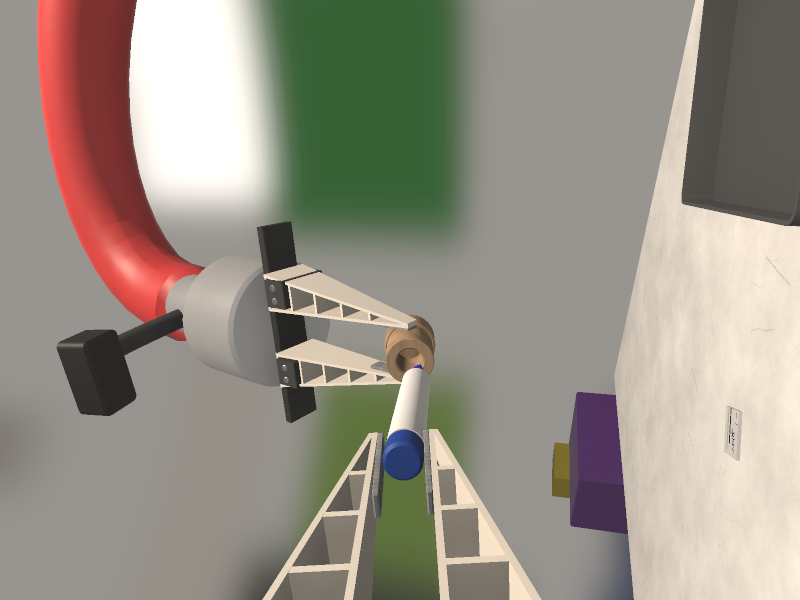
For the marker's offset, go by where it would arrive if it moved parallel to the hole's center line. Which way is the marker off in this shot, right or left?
It's off to the right.
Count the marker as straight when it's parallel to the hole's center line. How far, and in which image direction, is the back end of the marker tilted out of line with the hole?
3° to the left
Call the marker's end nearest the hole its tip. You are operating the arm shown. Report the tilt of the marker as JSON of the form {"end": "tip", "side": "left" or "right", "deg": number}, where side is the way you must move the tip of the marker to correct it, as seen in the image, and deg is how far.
{"end": "tip", "side": "left", "deg": 3}
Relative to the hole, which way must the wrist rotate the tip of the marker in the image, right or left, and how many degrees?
Left, 3 degrees
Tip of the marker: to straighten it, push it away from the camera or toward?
Toward
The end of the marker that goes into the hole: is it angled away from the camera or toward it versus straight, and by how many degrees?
Away from the camera, 7°
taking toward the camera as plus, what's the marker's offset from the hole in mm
+3.0 mm
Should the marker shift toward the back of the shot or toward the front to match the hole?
Toward the back
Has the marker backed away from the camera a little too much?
No
